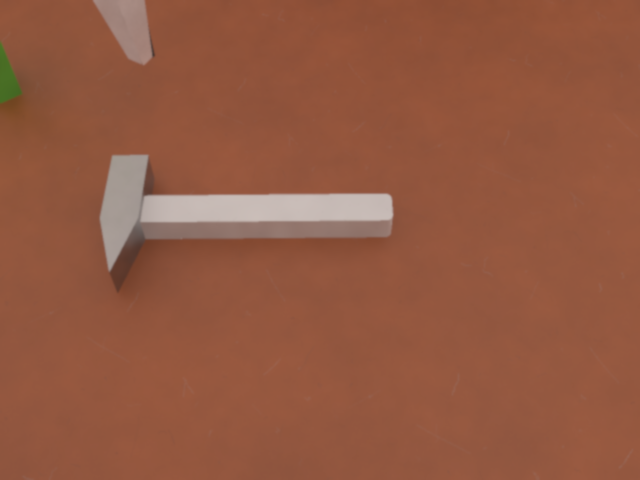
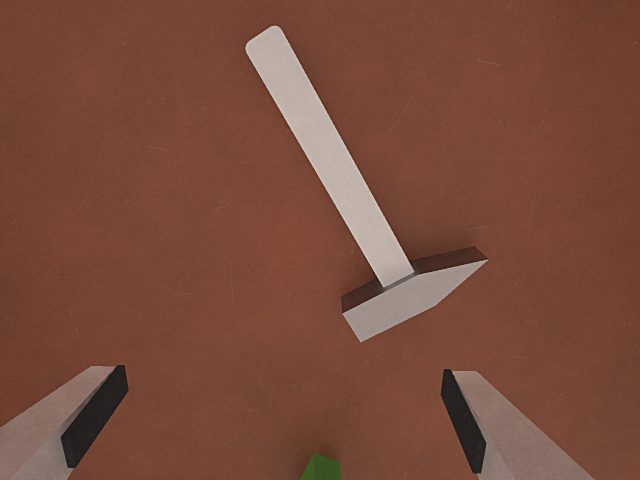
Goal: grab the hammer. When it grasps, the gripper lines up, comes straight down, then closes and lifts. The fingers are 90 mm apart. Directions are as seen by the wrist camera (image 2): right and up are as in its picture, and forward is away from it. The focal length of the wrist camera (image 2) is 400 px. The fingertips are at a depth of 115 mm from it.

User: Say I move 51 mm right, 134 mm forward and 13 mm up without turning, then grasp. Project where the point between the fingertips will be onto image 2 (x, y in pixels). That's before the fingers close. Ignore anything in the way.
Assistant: (385, 283)

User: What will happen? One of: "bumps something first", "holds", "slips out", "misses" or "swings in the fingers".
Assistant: holds

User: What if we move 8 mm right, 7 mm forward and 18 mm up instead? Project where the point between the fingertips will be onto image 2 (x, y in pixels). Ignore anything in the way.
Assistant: (312, 310)

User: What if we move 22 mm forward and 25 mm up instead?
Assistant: (290, 284)

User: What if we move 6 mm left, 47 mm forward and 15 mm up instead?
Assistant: (280, 301)

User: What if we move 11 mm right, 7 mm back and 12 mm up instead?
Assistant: (322, 344)

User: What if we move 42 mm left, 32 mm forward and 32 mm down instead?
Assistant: (178, 436)

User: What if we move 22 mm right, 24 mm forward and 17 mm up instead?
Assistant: (353, 307)

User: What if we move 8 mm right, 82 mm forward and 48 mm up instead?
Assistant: (315, 224)

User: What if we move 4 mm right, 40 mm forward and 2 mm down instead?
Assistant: (303, 347)
